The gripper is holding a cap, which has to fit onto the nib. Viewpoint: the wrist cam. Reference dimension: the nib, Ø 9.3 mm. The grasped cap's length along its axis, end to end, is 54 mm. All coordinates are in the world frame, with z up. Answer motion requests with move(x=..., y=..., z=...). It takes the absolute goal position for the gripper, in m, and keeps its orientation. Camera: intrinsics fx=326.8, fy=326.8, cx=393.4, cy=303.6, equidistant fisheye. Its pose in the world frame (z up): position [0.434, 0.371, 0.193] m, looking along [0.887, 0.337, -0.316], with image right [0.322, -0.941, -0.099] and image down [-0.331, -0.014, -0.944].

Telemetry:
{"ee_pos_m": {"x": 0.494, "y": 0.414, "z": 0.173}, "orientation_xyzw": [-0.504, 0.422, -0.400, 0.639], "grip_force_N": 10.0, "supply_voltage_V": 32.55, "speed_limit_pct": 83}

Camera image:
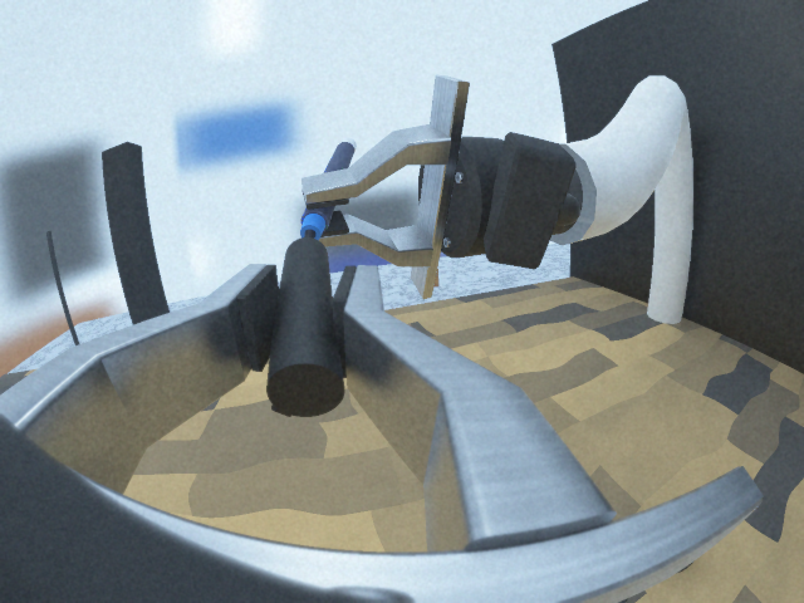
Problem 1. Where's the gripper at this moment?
{"x": 0.494, "y": 0.414, "z": 0.173}
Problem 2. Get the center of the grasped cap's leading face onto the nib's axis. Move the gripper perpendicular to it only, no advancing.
move(x=0.496, y=0.423, z=0.165)
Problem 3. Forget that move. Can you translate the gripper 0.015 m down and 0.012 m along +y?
move(x=0.494, y=0.426, z=0.158)
